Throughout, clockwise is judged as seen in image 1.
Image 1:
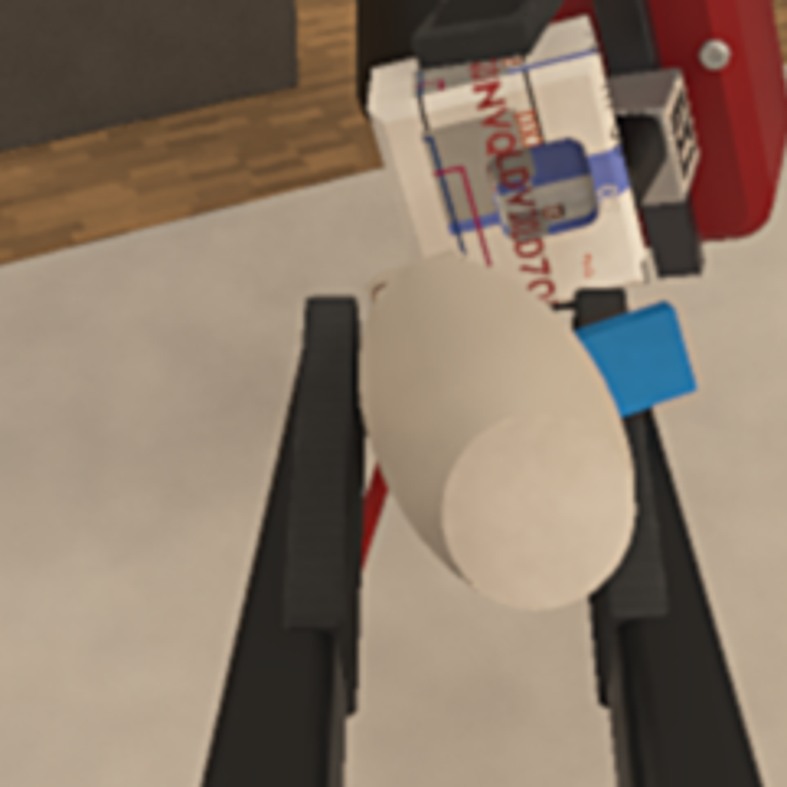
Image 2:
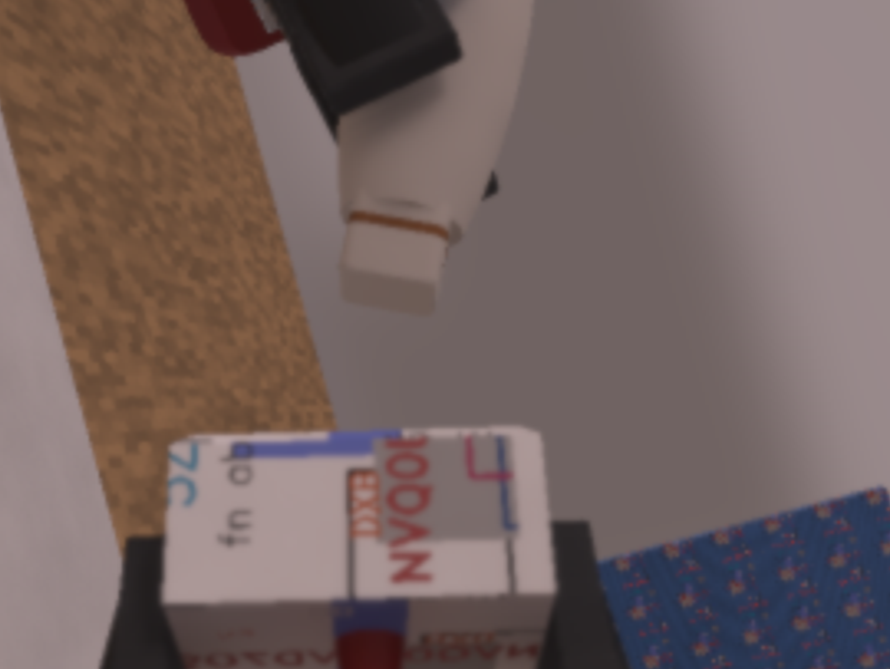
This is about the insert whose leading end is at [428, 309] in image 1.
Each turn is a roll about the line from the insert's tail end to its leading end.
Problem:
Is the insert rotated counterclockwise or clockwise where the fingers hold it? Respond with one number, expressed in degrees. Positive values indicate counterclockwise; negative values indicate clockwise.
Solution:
15
